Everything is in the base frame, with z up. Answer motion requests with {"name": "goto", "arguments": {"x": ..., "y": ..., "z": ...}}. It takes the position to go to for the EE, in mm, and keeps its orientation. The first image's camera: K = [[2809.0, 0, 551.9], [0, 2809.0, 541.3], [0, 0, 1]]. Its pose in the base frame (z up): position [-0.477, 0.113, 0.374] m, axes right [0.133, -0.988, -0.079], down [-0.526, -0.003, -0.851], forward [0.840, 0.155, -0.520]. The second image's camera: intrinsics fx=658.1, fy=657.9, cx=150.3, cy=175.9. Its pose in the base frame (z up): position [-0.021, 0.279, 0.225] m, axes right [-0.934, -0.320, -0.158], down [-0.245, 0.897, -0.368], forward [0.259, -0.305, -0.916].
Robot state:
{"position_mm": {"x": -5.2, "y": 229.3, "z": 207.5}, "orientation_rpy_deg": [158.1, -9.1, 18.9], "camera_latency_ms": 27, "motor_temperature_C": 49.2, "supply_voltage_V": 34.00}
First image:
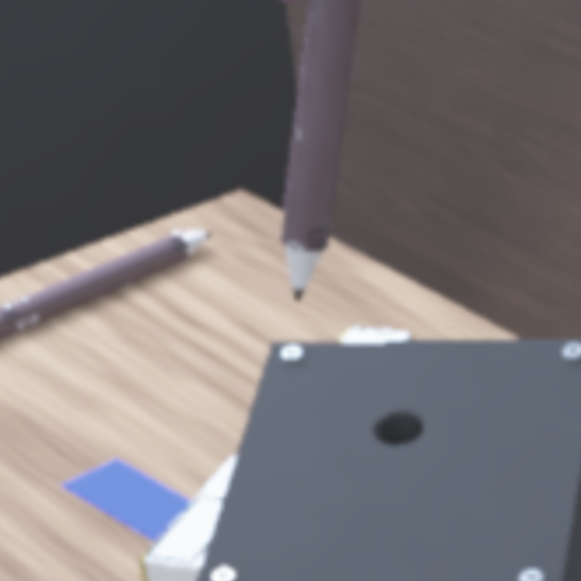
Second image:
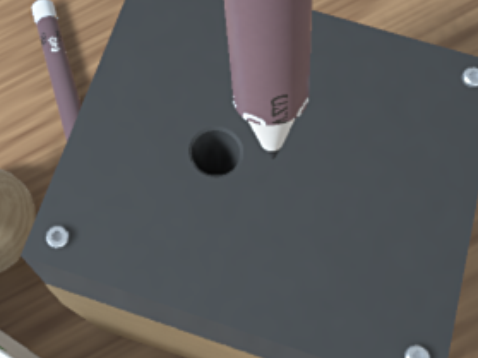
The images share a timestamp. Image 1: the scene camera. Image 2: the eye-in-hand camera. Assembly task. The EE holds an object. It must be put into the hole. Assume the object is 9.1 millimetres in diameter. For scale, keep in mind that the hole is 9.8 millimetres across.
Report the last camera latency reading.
27 ms
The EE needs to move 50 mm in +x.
{"name": "goto", "arguments": {"x": 44.8, "y": 229.3, "z": 207.5}}
